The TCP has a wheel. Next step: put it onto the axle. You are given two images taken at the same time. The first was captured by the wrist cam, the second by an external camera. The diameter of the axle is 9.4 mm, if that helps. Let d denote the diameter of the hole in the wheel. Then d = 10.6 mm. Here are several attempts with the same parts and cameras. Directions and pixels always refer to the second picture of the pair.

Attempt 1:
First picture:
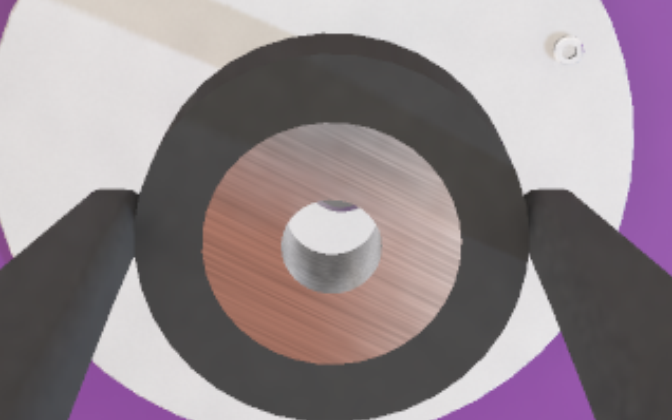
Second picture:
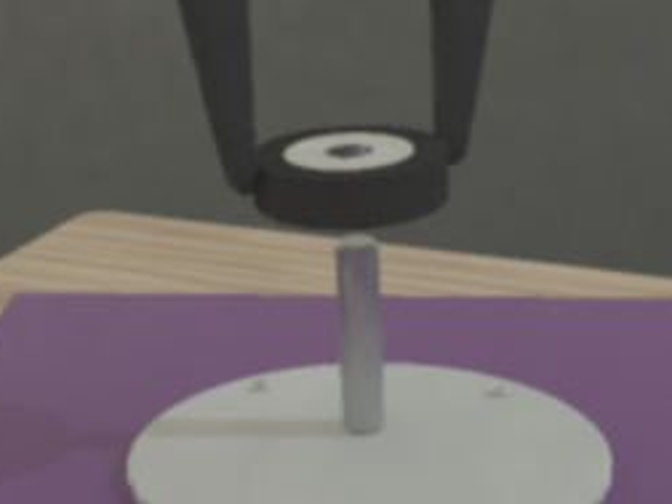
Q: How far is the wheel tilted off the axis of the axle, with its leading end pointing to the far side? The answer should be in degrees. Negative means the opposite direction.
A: 0
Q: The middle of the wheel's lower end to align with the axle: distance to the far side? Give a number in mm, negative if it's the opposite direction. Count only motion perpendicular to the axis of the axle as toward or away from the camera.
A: 1.1
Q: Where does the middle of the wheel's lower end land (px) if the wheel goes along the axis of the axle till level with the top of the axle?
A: [352, 242]
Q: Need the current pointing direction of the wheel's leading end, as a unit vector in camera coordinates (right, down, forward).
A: [0.10, 0.96, 0.27]

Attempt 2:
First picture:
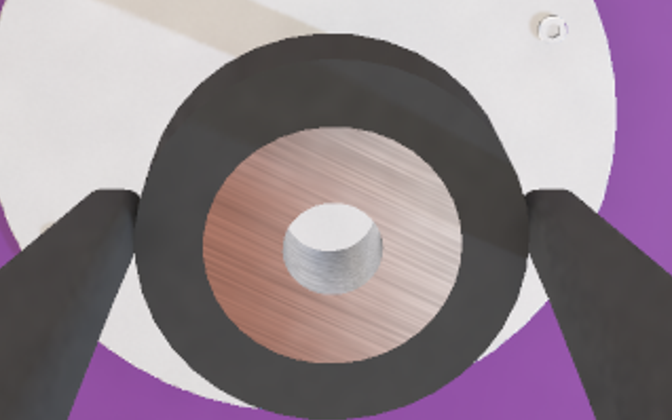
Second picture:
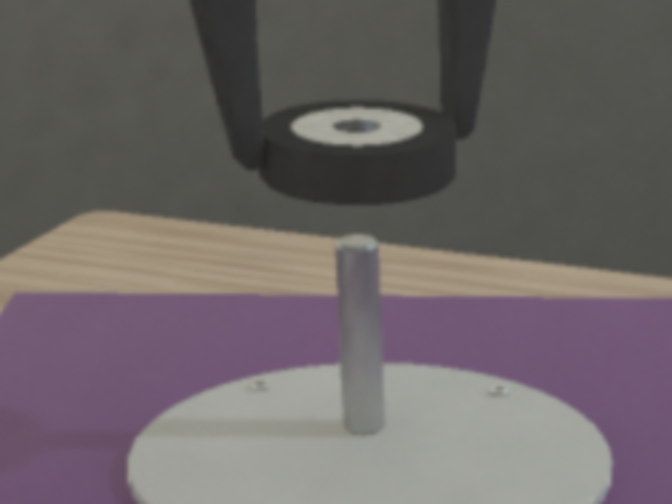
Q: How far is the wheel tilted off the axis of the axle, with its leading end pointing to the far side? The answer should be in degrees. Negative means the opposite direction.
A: 1
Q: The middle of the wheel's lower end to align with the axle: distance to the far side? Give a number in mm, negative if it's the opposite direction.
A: 1.4
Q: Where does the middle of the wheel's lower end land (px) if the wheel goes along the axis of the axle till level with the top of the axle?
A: [359, 242]
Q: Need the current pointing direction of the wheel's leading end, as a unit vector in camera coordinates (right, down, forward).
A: [0.05, 0.95, 0.30]

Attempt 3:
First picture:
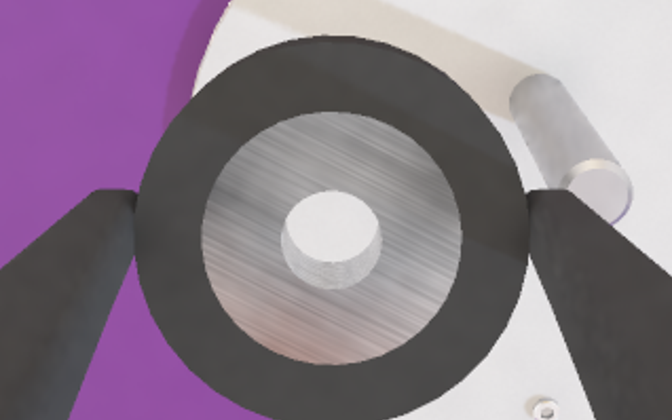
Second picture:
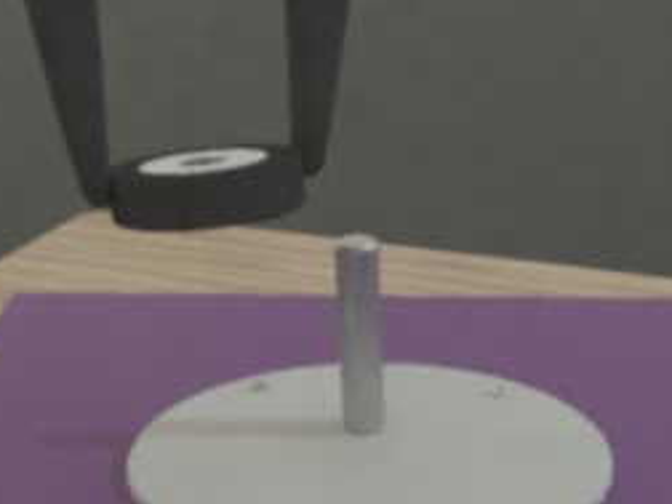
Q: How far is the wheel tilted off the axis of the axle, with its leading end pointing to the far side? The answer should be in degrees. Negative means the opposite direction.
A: -8
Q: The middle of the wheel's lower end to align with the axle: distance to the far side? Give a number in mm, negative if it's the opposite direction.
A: 8.9
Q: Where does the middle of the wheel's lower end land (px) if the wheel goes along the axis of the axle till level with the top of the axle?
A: [211, 260]
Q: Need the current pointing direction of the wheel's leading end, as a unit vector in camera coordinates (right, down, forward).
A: [0.12, 0.98, 0.14]
